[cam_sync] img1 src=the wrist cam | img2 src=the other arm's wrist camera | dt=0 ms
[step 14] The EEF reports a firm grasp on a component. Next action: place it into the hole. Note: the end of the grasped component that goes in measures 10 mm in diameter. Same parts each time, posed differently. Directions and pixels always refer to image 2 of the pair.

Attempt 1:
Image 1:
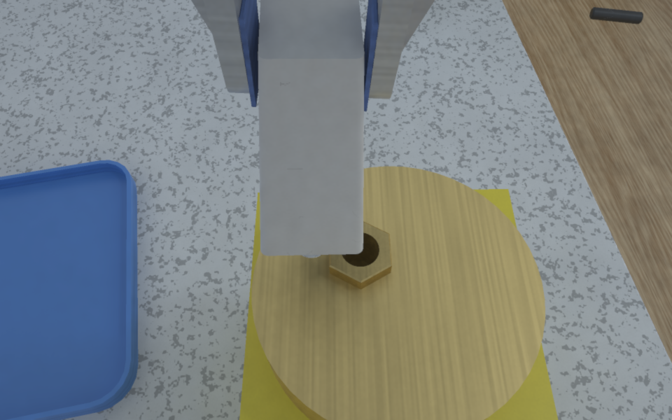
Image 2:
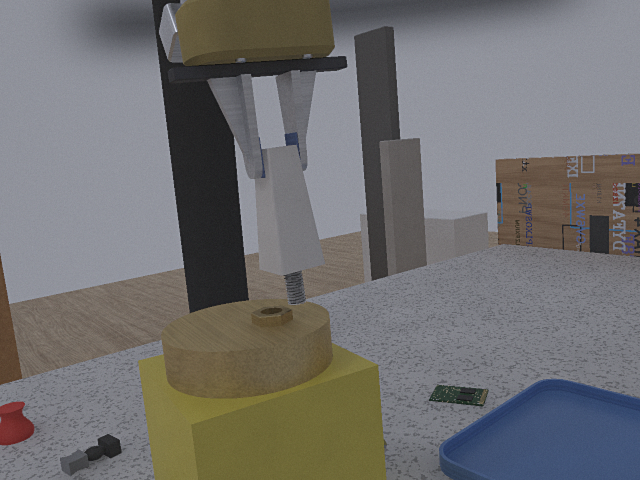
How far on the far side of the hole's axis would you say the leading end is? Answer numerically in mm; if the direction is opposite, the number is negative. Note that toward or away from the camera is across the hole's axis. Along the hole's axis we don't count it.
5.1
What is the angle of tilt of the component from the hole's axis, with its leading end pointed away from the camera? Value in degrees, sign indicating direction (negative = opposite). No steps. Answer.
1
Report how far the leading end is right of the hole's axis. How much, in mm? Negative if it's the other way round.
13.7
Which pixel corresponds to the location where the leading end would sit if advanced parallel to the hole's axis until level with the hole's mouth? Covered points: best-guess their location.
(297, 305)

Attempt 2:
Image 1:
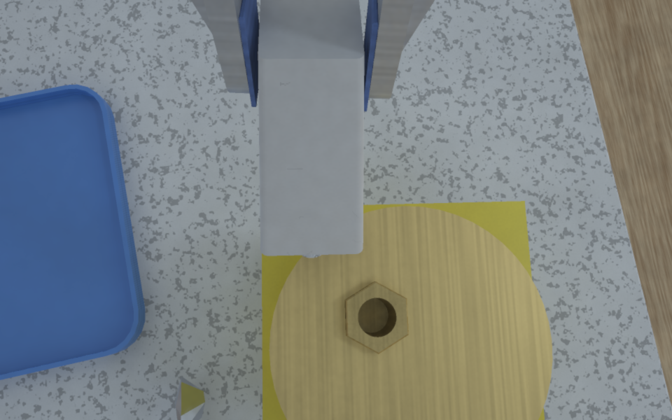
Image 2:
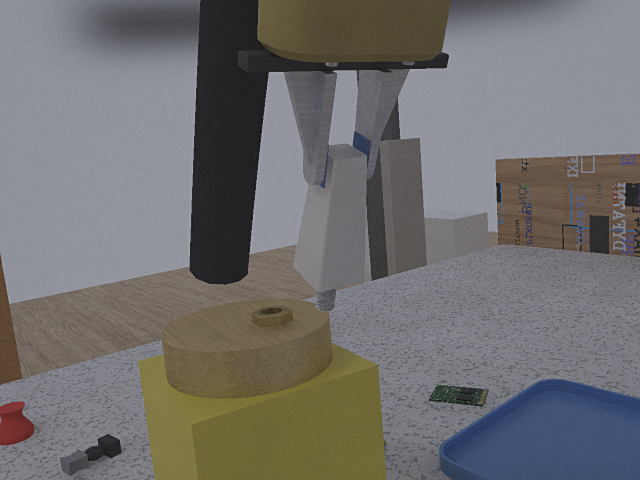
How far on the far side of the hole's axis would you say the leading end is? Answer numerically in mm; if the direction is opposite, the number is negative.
-11.2
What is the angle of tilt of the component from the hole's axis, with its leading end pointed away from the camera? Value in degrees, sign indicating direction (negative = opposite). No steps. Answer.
20
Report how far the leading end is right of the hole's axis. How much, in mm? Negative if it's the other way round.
26.9
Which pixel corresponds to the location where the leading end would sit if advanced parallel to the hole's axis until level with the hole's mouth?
(325, 311)

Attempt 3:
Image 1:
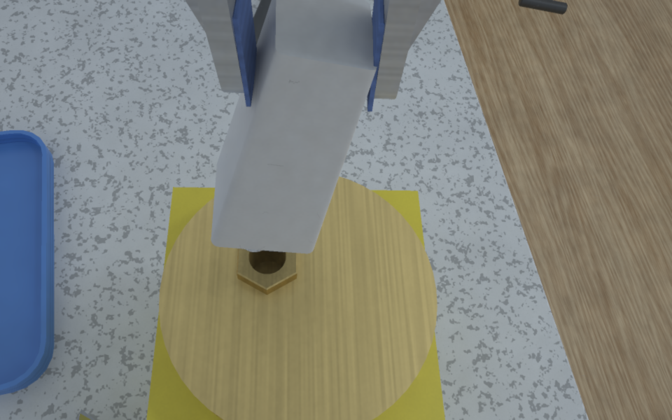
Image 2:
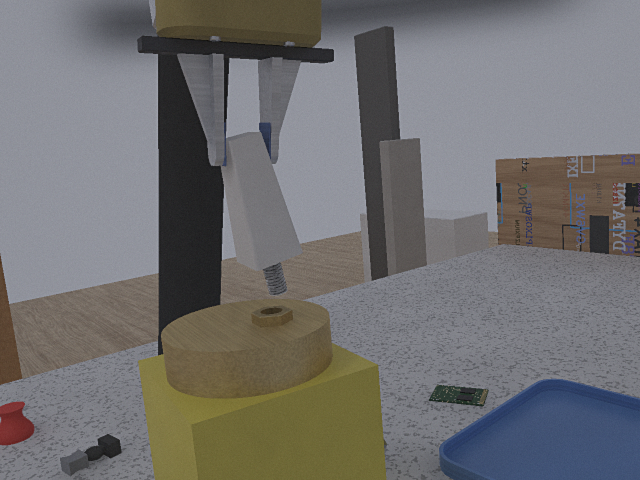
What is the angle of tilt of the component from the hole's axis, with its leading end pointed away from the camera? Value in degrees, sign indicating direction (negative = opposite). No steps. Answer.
8
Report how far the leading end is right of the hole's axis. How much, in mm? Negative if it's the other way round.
4.6
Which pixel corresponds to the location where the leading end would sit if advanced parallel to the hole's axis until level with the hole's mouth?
(280, 310)

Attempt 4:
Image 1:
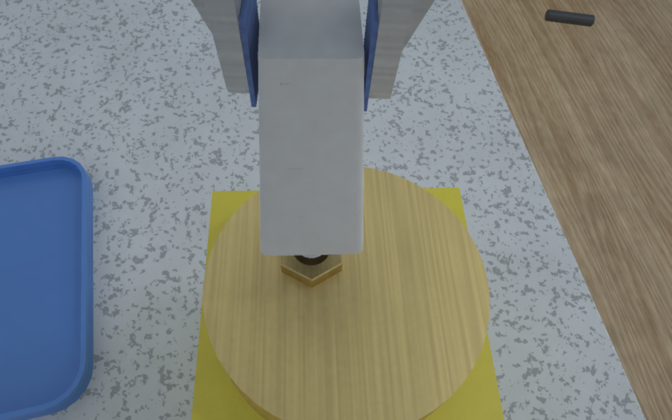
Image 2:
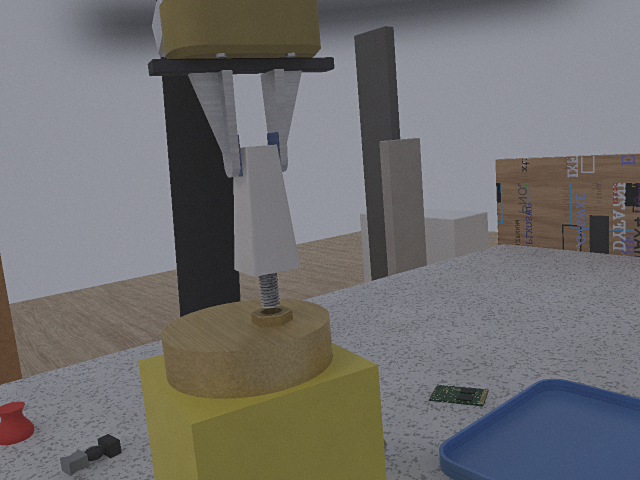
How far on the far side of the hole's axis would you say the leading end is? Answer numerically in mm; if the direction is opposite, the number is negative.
0.0
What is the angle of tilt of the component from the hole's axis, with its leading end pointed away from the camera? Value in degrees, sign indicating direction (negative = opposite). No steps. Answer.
0
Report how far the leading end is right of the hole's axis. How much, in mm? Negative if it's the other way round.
0.0
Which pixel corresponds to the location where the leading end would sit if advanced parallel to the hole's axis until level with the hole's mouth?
(271, 310)

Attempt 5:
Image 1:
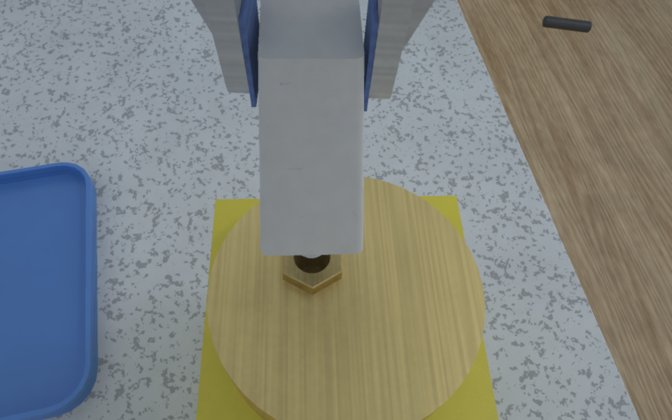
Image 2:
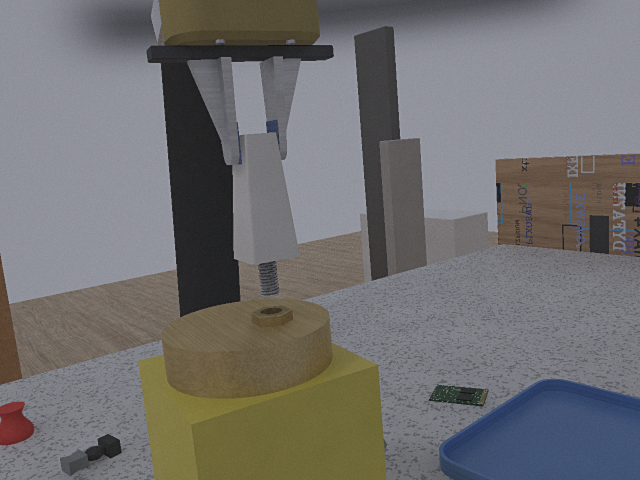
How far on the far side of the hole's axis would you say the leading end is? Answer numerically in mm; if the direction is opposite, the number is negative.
0.1
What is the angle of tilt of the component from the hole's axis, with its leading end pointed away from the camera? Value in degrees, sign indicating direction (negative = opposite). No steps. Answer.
0
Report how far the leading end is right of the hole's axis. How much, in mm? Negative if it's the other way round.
0.2
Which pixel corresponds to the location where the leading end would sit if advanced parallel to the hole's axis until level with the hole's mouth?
(271, 310)

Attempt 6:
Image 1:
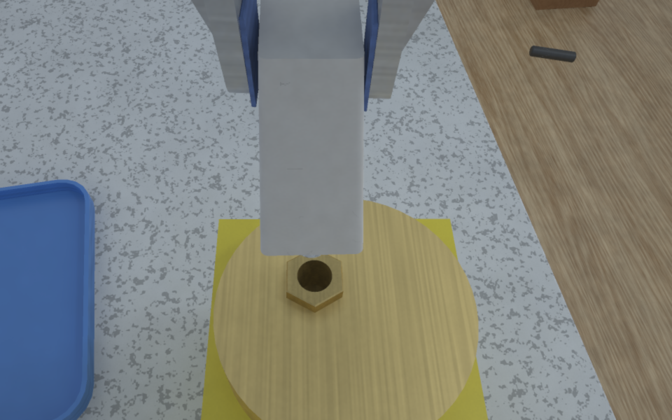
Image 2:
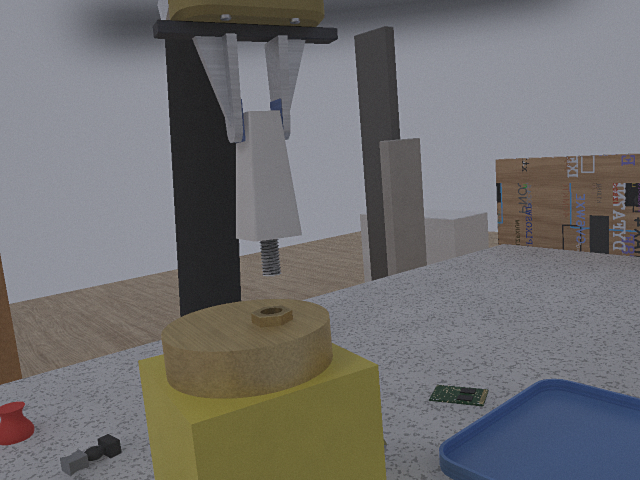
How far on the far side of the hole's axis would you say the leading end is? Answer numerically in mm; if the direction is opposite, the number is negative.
-0.7
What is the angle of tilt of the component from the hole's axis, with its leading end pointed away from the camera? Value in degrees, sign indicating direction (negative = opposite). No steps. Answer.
-2
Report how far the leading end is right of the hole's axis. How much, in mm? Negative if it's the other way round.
2.1
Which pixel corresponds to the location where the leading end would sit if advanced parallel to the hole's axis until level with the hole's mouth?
(275, 310)
